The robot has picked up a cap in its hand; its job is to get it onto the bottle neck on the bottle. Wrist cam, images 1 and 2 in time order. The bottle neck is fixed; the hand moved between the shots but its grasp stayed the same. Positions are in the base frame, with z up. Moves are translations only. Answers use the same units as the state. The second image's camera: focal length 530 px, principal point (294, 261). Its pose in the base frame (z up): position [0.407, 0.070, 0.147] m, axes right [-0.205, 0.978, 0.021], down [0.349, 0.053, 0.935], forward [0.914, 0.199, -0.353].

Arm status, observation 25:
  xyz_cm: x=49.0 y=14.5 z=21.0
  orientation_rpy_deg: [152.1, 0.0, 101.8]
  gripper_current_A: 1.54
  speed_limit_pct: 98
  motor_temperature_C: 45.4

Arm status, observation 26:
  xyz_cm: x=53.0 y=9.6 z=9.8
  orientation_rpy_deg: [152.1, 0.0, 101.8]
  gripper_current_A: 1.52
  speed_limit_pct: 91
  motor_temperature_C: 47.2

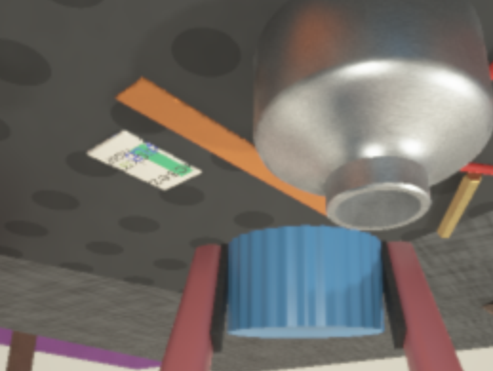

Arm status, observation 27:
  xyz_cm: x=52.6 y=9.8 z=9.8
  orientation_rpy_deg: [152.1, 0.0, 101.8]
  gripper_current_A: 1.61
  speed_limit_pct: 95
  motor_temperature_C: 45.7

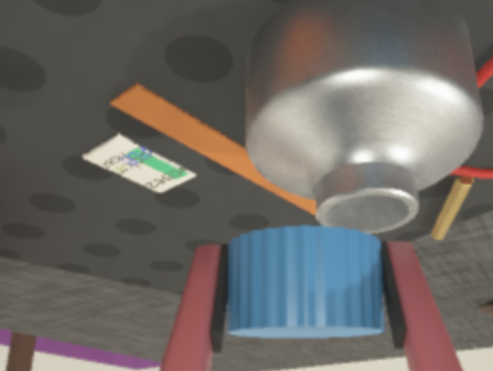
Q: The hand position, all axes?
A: x=52.6 y=9.8 z=9.8

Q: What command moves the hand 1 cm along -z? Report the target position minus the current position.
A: x=0.0 y=0.0 z=-1.0

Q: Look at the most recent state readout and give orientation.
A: [152.1, 0.0, 101.8]
